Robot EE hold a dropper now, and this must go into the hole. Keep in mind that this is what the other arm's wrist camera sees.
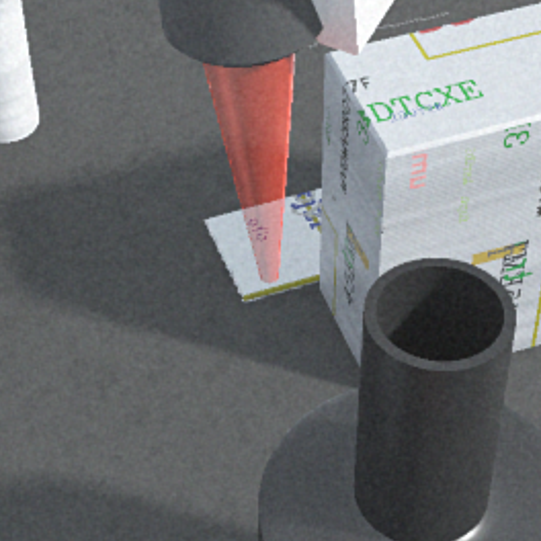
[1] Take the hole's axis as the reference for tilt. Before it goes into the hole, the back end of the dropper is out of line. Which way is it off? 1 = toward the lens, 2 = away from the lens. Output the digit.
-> 2
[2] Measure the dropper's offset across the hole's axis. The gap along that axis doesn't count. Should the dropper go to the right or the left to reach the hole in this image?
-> The right
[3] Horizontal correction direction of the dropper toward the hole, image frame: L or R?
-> R
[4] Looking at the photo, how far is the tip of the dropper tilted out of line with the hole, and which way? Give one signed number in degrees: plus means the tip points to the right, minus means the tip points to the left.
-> 4°
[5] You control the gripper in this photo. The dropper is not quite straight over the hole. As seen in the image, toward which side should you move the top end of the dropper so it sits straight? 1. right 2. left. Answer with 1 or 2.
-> 1
